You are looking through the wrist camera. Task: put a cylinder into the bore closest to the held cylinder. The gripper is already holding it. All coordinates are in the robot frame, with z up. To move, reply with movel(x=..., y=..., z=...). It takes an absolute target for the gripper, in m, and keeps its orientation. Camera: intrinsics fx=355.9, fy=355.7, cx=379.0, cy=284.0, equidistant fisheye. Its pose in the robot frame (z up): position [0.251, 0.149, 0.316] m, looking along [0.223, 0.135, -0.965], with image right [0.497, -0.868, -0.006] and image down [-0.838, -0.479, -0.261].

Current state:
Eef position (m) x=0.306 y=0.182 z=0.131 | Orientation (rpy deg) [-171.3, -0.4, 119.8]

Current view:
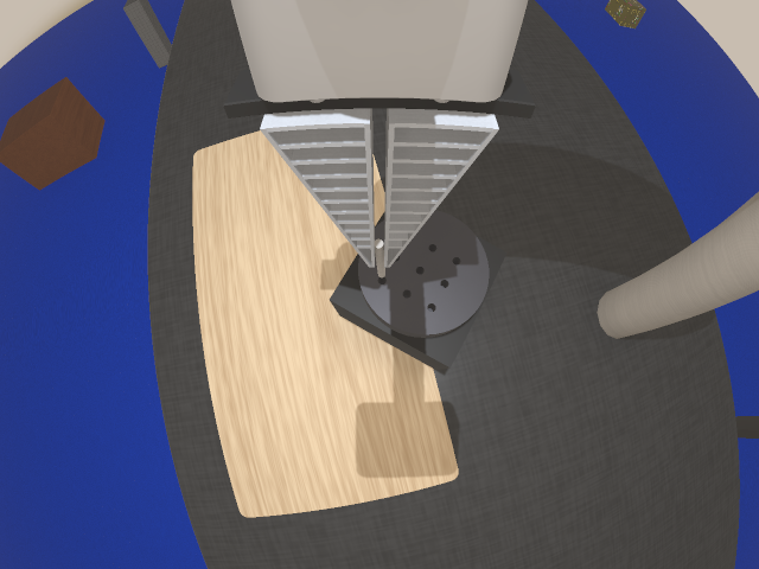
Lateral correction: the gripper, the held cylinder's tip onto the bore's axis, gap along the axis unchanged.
movel(x=0.306, y=0.182, z=0.131)
